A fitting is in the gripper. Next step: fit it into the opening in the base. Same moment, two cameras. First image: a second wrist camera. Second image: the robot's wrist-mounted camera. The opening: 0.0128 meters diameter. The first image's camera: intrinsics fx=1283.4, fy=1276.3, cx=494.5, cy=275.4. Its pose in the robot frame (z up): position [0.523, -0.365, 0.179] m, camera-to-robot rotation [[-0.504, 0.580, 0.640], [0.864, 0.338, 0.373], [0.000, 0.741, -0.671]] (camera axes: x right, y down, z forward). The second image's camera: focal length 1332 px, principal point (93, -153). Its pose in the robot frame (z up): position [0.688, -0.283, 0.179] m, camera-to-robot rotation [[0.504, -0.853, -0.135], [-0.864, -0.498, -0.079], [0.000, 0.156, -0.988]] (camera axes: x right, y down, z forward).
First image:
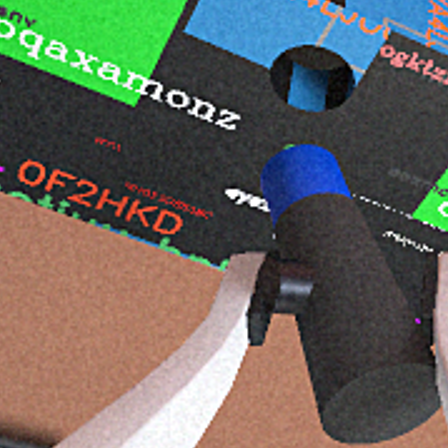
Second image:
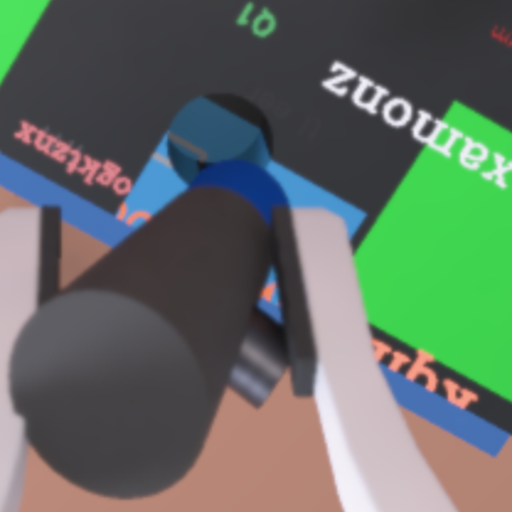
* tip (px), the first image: (298, 172)
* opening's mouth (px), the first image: (312, 79)
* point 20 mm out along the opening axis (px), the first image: (298, 169)
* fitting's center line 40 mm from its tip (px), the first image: (382, 396)
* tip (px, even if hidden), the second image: (239, 210)
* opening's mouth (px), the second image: (220, 144)
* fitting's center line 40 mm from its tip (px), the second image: (112, 386)
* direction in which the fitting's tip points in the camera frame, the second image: [0.35, -0.08, 0.93]
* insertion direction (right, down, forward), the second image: [0.00, -0.16, 0.99]
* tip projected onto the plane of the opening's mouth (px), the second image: (221, 139)
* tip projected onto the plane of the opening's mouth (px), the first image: (311, 82)
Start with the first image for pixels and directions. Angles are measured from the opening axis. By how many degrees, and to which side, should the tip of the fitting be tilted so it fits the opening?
21° to the right
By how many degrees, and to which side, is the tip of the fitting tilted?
21° to the left
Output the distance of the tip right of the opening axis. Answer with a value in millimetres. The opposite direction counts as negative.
0
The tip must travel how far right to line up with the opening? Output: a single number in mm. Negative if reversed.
0
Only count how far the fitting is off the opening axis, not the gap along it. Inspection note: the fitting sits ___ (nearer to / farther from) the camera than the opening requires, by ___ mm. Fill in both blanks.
Farther from, 1 mm
